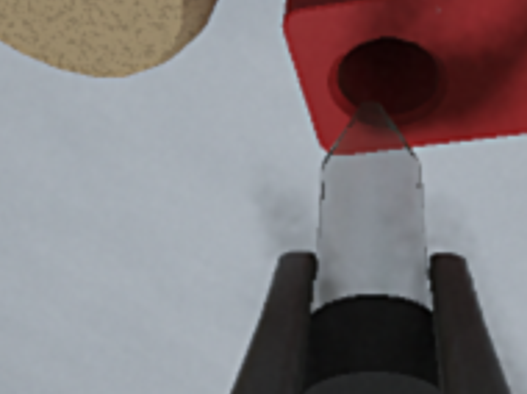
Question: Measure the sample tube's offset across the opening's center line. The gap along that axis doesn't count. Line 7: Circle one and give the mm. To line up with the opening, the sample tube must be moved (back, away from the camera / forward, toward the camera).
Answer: Forward, toward the camera, 6.4 mm
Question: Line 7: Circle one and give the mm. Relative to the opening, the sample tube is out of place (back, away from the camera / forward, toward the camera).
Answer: Back, away from the camera, 6.4 mm
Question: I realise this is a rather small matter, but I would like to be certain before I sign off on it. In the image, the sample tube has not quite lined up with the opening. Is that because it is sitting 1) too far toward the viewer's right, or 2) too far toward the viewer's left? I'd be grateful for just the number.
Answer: 2
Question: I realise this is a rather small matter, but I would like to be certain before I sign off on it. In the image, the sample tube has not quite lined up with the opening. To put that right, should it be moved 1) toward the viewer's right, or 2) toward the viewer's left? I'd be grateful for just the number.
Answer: 1
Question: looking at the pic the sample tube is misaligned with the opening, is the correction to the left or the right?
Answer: to the right
